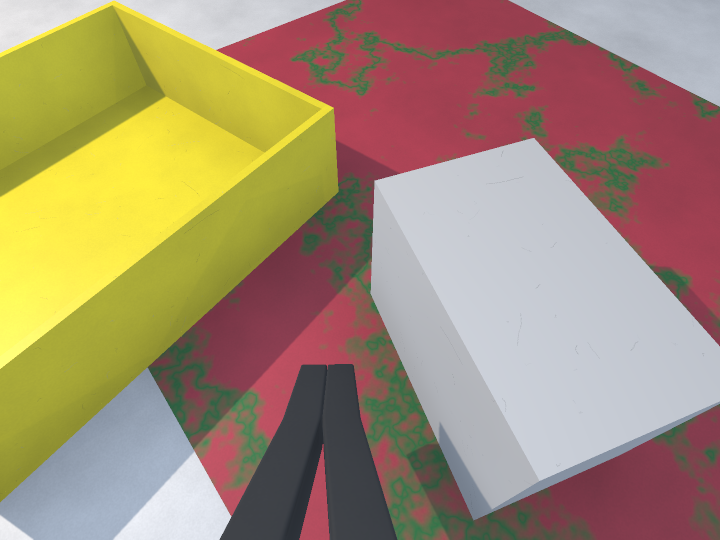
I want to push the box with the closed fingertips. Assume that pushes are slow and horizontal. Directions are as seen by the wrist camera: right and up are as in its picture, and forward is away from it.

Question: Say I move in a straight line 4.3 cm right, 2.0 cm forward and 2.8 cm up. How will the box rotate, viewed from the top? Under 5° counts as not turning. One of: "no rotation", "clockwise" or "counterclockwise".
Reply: clockwise

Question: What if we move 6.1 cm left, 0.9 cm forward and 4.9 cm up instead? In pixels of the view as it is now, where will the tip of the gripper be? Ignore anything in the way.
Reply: [152, 229]
